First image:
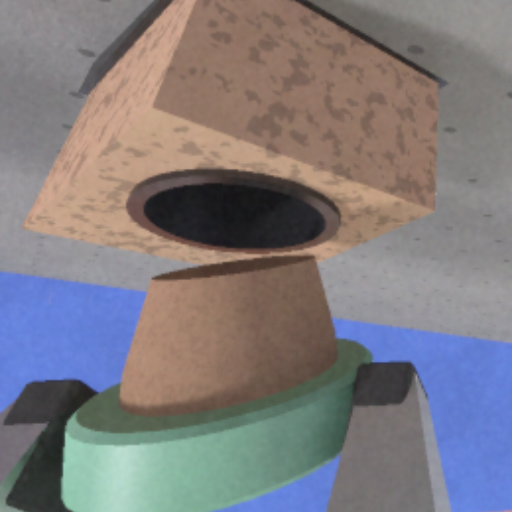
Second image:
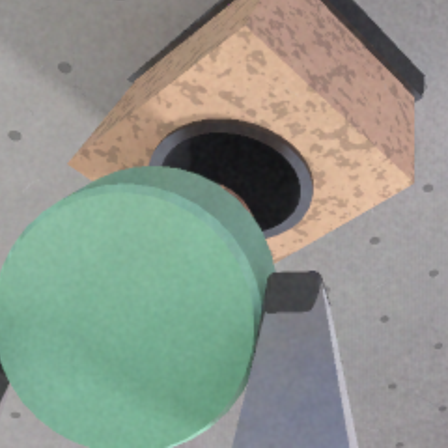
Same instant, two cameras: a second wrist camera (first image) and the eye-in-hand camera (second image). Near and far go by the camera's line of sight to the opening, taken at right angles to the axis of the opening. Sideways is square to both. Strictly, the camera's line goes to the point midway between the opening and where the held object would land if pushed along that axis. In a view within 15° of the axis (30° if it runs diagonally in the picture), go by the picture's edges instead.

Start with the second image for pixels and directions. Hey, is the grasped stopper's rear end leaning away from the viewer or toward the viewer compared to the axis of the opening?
Toward

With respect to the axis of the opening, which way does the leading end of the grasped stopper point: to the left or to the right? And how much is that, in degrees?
Right, 12 degrees

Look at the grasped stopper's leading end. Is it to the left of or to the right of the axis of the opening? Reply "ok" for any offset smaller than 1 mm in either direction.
Left

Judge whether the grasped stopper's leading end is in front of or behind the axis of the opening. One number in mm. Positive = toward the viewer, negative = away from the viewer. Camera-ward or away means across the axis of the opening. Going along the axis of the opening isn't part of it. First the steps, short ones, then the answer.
The second image: leading end at (199, 238), opening at (231, 186)
The first image: leading end at (238, 266), opening at (239, 220)
Let g be the gap along the axis, d the offset away from the second image's camera, and s the offset to the right in the second image
s ≈ -1.9 mm
In the second image it looks 11.2 mm out along the axis: 0.76 g + 0.65 d + 0.01 s = 11.2
In the first image it looks 7.3 mm out along the axis: 0.93 g - 0.36 d + 0.02 s = 7.3
Solving: g = 10.0 mm, d = 5.5 mm
=> -5.5

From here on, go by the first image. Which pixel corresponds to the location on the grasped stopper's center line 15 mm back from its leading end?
(237, 362)

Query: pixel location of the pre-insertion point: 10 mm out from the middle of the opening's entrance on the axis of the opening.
(225, 275)

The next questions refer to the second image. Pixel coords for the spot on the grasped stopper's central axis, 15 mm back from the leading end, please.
(162, 279)

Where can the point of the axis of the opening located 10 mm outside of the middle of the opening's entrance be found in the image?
(215, 224)

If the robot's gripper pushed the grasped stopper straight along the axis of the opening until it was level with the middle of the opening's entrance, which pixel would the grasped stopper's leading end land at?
(216, 199)

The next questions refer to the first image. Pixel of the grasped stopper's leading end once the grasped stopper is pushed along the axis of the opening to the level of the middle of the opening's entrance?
(251, 209)
